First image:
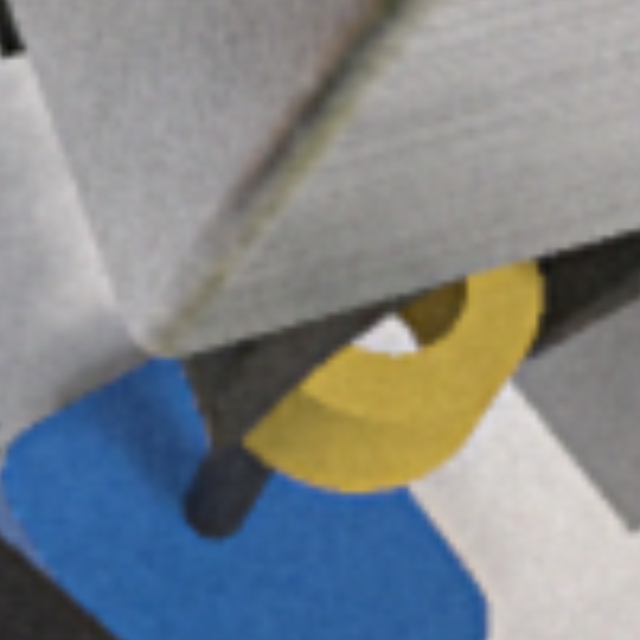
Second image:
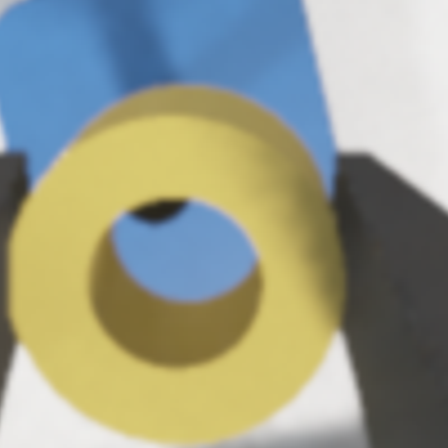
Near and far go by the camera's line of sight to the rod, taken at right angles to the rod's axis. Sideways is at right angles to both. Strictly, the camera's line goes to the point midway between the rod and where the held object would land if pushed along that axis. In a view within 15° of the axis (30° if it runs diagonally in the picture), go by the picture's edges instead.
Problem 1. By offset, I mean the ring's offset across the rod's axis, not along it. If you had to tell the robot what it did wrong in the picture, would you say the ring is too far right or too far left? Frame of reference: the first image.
I'd say it's too far right.
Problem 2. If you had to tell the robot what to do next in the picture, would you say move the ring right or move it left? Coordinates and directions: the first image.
I'd say move it left.
